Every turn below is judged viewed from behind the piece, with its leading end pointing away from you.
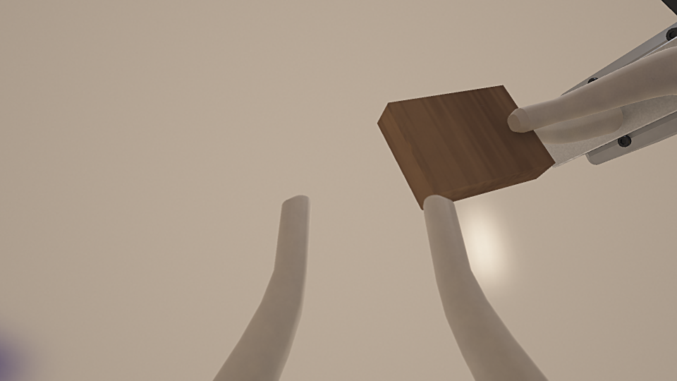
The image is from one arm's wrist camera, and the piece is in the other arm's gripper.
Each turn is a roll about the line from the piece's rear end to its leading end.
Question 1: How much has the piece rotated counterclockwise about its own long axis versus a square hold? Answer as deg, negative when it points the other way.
-12
